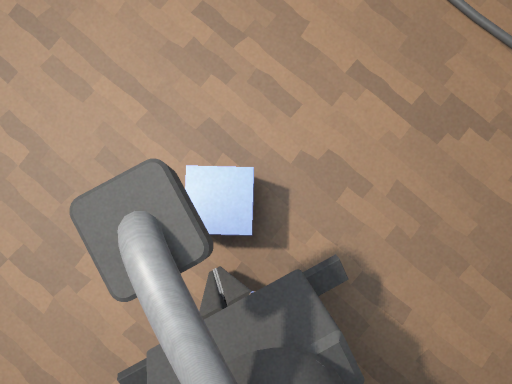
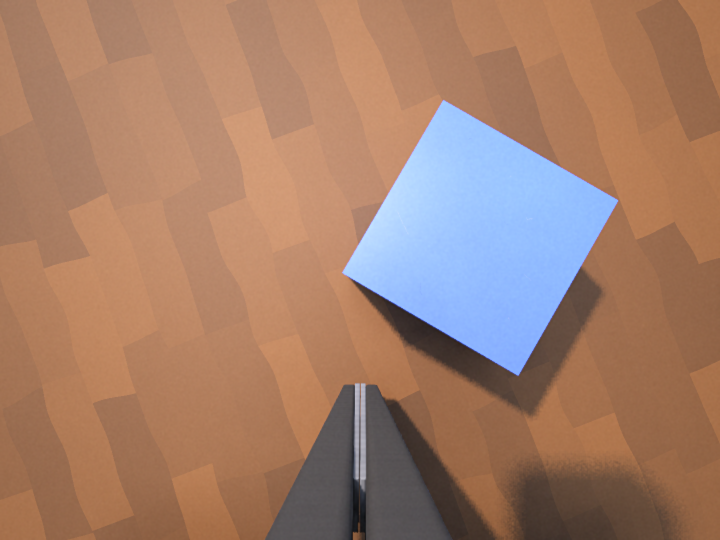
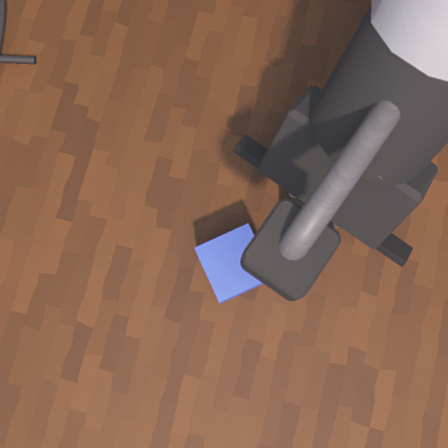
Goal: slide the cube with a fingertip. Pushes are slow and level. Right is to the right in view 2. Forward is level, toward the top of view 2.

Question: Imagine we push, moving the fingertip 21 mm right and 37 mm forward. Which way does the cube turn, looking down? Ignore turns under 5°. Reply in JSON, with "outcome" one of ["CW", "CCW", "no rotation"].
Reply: {"outcome": "no rotation"}

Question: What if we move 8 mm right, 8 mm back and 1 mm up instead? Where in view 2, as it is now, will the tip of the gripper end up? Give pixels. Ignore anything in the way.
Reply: (390, 441)

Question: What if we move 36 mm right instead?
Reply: (497, 408)
